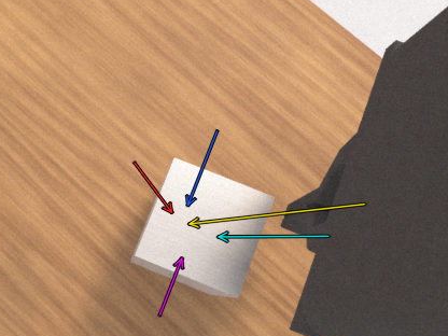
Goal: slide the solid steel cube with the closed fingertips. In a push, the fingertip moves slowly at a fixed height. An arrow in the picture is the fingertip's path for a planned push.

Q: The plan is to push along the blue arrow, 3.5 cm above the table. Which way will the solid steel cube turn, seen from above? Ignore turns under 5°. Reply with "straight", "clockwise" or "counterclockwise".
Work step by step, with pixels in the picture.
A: The push goes from (217, 130) to (187, 205).
In the picture, it goes mostly down.
The center of mass is at (194, 233). Projected to the push's height, it's at (199, 229).
The push's line passes left of the center of mass.
Pushing down, left of the center of mass, turns it counterclockwise.
Answer: counterclockwise
